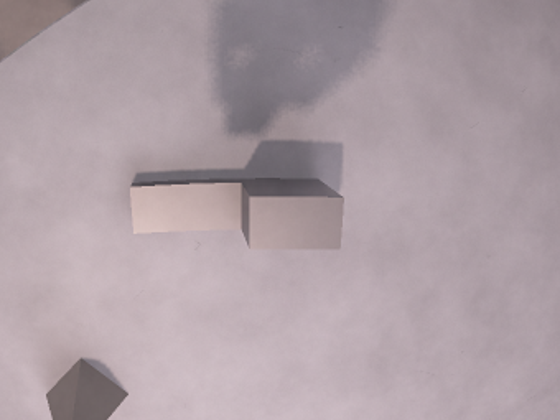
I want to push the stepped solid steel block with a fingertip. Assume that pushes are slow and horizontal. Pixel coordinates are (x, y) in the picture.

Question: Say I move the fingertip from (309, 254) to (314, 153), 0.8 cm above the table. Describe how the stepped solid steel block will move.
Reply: It slides, and turns counterclockwise by about 50° (seen from above).

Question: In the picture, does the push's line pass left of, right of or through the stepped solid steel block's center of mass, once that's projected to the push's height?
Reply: Right of it

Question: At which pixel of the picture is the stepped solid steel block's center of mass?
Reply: (260, 209)
